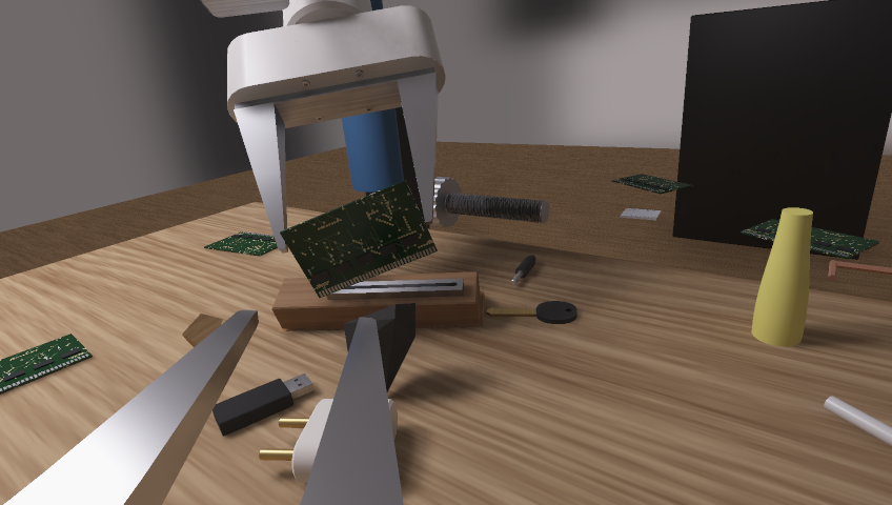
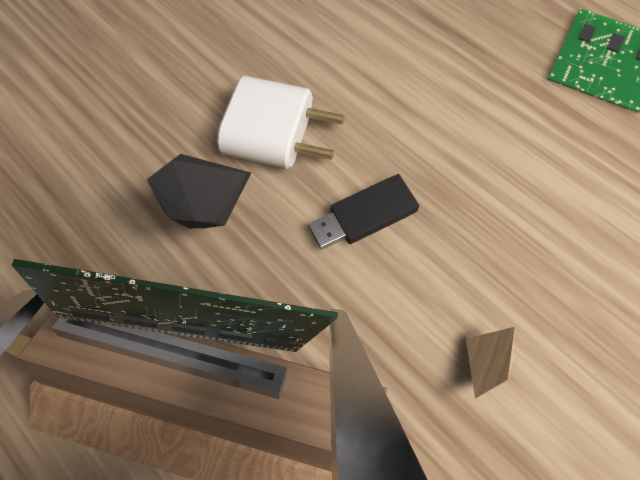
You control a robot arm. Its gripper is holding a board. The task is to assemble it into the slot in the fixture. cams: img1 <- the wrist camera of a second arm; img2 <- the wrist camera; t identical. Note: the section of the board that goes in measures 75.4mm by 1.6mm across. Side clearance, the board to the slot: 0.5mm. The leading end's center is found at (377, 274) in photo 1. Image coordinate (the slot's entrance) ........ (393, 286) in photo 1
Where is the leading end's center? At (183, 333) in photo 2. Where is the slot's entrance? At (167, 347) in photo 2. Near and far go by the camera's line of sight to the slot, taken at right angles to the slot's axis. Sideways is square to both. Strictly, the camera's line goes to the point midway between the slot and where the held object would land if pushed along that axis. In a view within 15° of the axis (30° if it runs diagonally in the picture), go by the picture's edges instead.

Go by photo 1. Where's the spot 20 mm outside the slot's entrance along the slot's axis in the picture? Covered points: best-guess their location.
(387, 262)
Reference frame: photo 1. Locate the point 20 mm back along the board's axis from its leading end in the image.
(362, 246)
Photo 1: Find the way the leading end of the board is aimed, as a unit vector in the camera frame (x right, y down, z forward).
[0.37, 0.82, 0.43]
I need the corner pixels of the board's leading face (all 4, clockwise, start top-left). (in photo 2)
(65, 313), (291, 346), (291, 351), (63, 318)
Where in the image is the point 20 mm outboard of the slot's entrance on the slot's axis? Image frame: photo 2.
(156, 315)
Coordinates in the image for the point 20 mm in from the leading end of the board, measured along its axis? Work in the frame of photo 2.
(184, 318)
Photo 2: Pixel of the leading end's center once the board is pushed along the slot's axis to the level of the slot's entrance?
(188, 350)
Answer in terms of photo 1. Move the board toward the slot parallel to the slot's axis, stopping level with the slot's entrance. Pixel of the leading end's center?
(381, 287)
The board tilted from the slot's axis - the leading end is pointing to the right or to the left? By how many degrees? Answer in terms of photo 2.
left, 3 degrees
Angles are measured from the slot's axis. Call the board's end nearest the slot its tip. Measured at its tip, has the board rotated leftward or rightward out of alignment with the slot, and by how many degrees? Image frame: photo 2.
Leftward, 3°
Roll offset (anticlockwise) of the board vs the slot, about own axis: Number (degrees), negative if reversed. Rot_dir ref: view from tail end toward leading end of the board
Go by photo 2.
+13
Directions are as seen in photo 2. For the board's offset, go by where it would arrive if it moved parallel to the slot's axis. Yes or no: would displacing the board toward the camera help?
No
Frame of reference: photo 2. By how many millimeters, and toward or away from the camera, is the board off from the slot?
4.0 mm toward the camera.
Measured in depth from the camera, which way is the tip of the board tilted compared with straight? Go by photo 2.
Away from the camera
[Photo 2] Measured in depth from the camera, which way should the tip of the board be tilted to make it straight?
Toward the camera
